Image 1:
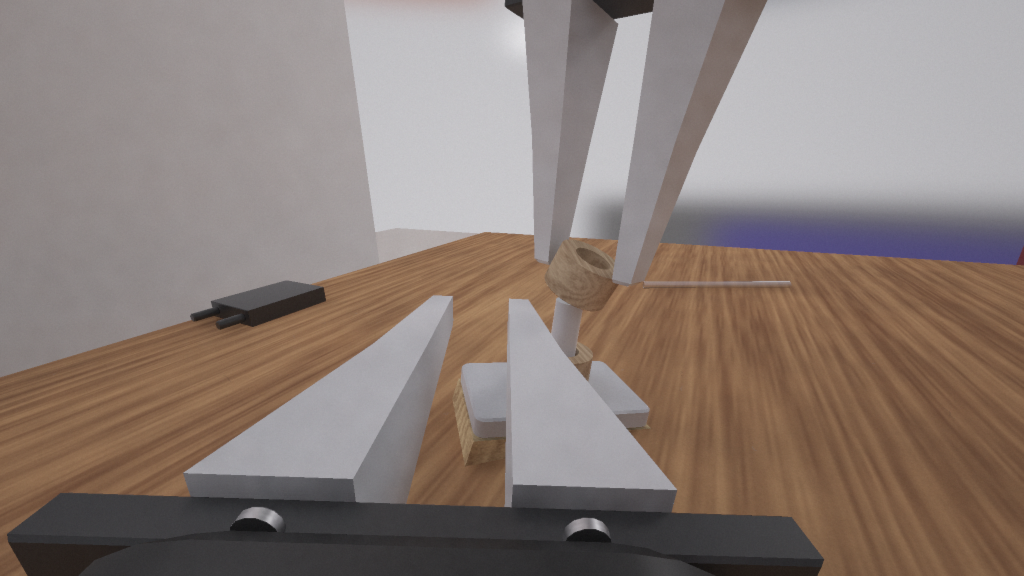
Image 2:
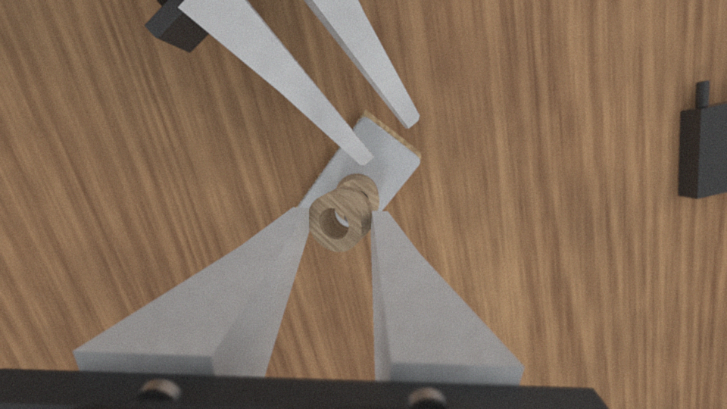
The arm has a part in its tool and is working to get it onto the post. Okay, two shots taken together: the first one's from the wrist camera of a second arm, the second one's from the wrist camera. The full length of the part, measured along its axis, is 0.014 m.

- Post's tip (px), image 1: (569, 300)
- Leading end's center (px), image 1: (574, 290)
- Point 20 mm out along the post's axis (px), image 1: (578, 248)
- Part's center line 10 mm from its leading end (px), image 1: (587, 267)
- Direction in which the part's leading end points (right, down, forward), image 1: [-0.39, 0.78, 0.49]
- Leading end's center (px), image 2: (348, 213)
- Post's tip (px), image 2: (355, 215)
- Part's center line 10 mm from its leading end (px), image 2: (338, 220)
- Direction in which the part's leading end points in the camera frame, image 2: [0.38, -0.28, 0.88]
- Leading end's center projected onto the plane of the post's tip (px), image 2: (349, 208)
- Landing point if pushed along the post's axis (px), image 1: (571, 304)
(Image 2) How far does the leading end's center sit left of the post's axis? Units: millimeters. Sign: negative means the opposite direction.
3
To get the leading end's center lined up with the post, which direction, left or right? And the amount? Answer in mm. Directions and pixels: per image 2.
Right, 3 mm
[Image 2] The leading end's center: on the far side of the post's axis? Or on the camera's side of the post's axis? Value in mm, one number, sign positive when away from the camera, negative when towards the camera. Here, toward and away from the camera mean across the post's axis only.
-3
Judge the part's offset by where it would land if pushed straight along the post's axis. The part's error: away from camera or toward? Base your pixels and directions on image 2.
Toward the camera.
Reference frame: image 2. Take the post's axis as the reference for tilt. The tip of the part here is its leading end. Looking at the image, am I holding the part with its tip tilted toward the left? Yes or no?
No
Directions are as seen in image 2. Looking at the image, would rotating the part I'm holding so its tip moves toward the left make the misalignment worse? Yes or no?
No
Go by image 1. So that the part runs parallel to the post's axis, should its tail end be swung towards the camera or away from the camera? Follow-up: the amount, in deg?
Away, 12°
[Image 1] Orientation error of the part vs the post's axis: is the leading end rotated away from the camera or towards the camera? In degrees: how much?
Away, 12°
